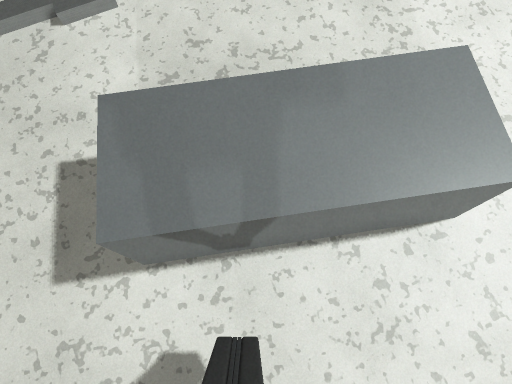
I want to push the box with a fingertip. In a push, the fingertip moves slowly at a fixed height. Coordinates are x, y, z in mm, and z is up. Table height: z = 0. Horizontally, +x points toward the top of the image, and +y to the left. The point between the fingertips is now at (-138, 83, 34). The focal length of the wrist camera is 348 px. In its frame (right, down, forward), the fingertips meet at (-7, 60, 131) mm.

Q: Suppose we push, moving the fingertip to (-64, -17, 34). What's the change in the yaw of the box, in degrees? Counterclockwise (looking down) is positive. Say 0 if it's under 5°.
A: 11
